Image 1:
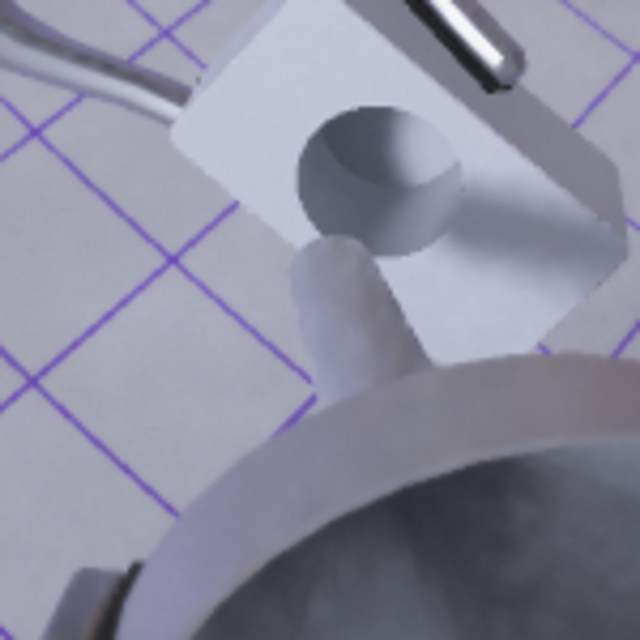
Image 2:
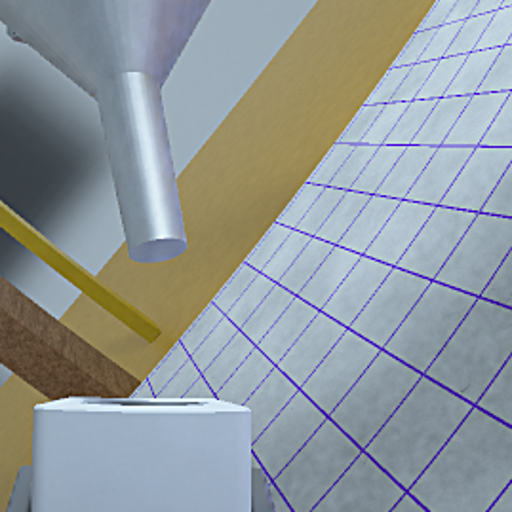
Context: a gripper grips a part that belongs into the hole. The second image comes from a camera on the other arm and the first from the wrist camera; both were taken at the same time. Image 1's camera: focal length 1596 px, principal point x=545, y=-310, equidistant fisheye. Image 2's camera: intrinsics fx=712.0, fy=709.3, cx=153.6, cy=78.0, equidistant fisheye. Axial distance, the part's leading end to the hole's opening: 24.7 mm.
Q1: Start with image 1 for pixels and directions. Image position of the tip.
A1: x=332, y=275
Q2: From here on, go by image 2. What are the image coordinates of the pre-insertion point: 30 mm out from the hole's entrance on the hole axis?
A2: x=145, y=221
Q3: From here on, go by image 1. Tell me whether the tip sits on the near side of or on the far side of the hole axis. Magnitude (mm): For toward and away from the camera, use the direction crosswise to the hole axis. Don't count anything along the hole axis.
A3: far side, 0.9 mm
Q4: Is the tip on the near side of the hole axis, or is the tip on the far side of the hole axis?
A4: far side
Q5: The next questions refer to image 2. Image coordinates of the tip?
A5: x=158, y=250
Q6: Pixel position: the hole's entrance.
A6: x=144, y=403
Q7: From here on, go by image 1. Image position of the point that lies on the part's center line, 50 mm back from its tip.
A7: x=445, y=553
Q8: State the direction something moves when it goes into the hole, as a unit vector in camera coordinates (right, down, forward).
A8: [-0.01, -0.09, 1.00]
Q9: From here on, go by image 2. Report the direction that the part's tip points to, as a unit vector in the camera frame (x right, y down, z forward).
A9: [0.17, 0.79, -0.59]
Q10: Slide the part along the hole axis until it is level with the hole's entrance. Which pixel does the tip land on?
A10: x=157, y=404
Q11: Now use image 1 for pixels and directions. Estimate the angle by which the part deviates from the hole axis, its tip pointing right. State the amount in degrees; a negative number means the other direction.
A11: -16
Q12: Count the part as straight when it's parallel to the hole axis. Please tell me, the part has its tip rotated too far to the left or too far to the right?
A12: Too far to the left.
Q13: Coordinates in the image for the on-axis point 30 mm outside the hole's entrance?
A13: x=354, y=296
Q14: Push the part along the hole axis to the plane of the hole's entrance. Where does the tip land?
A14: x=356, y=184
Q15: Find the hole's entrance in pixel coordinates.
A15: x=379, y=183
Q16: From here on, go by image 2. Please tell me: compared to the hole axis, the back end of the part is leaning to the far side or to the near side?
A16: far side
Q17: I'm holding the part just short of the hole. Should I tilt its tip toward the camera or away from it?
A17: Away from the camera.
